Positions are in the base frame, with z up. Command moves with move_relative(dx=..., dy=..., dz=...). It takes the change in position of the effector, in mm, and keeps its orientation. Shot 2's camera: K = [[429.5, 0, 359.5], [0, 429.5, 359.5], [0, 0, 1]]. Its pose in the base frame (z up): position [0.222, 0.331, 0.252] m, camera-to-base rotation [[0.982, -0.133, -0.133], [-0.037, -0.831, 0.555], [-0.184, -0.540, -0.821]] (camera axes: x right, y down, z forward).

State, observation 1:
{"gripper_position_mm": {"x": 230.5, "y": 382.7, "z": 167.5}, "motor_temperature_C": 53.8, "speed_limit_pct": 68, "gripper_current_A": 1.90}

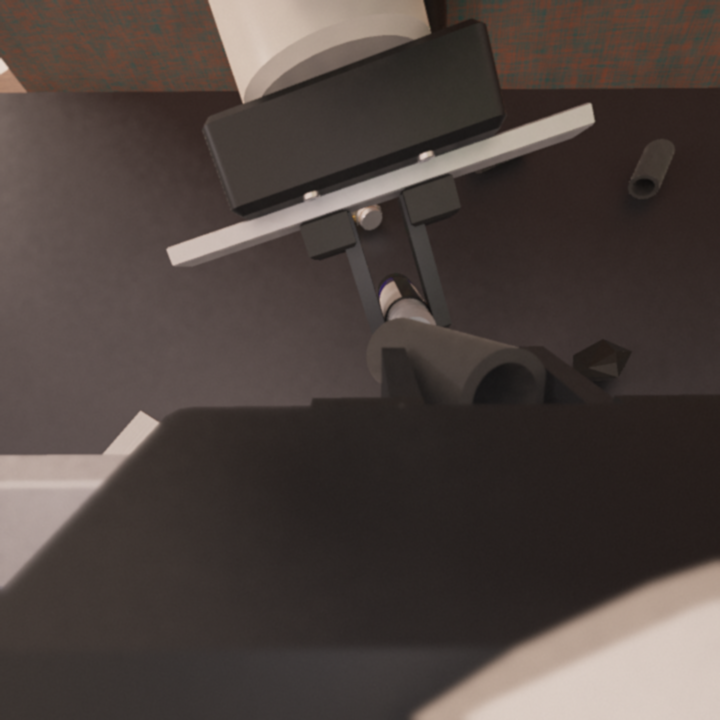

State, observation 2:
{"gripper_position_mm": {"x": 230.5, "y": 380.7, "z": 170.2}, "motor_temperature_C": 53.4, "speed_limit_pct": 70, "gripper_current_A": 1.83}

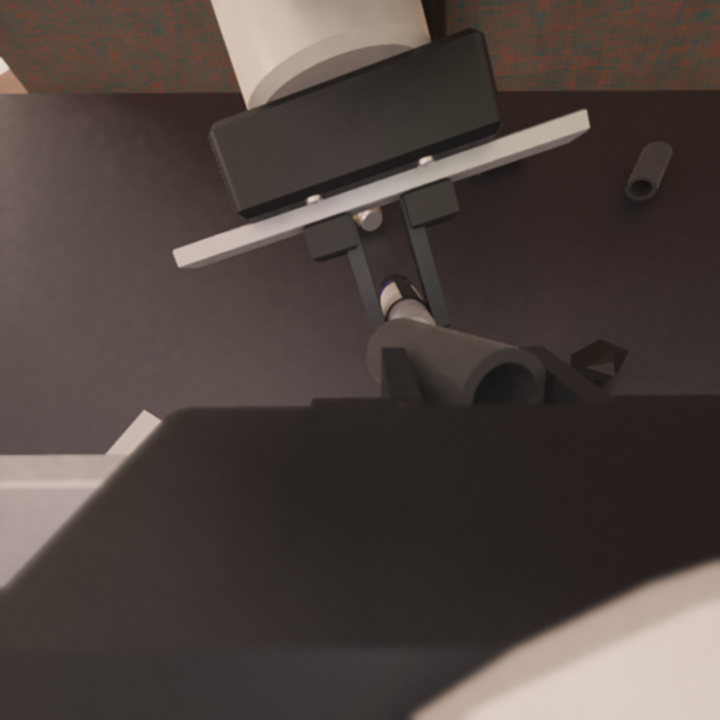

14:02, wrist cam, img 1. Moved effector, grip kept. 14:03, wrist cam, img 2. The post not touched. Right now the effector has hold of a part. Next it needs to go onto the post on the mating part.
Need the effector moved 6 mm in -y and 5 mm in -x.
move_relative(dx=-5.0, dy=-6.0, dz=0.0)
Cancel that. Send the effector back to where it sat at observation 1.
move_relative(dx=0.0, dy=2.0, dz=-2.7)
